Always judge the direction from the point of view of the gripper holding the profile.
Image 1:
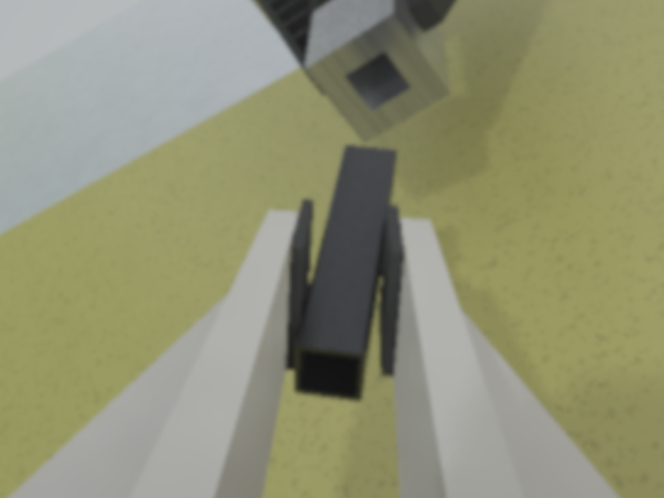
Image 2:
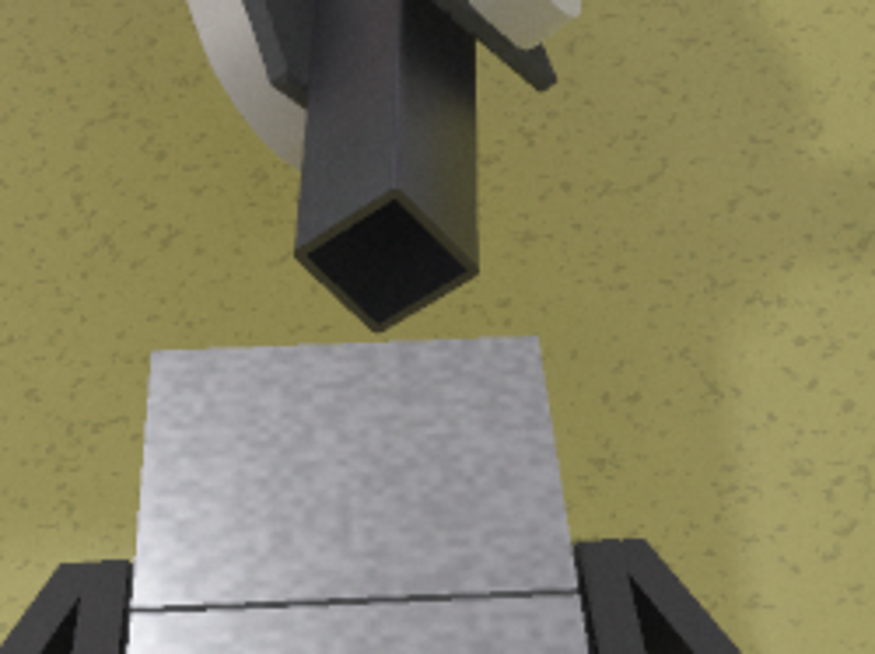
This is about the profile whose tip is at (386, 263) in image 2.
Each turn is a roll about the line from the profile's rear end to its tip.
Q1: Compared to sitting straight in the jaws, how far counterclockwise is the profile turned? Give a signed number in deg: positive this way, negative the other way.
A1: 0
